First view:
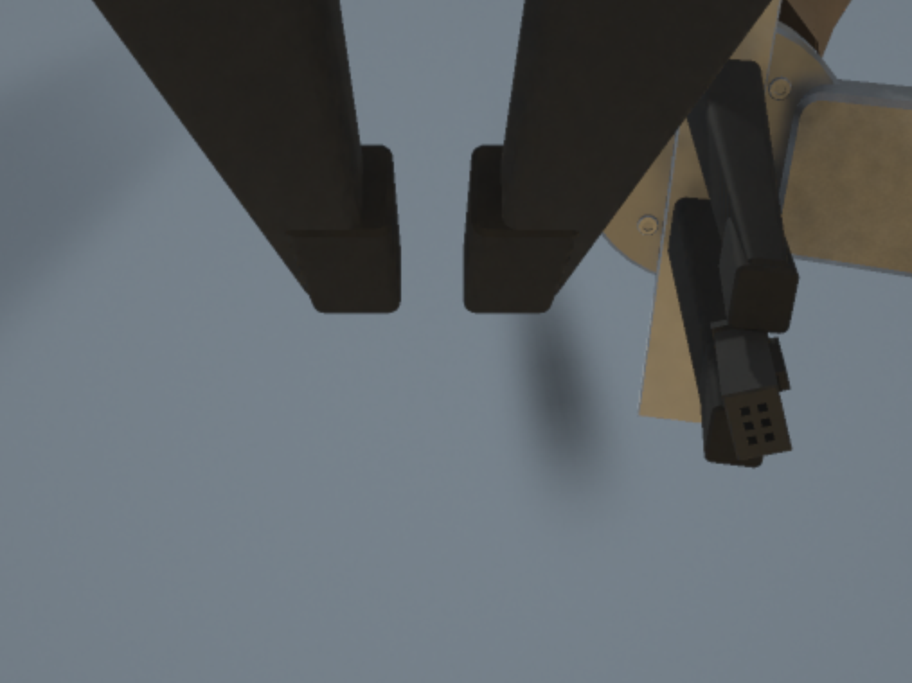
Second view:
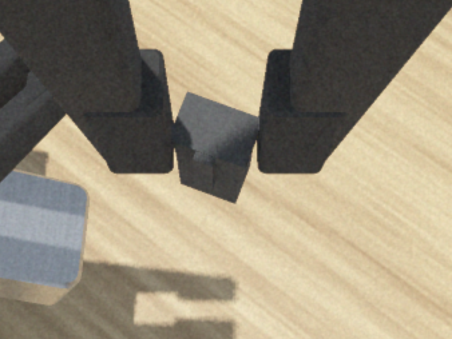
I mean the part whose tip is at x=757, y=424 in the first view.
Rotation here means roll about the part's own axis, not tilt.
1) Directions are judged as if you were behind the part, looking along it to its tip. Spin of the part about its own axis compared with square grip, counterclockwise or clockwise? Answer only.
Clockwise
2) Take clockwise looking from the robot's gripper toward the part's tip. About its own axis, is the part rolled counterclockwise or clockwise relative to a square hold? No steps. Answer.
Clockwise
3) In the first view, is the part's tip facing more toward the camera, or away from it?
Toward
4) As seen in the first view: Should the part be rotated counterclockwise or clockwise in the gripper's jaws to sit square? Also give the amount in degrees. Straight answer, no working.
Clockwise, 21°
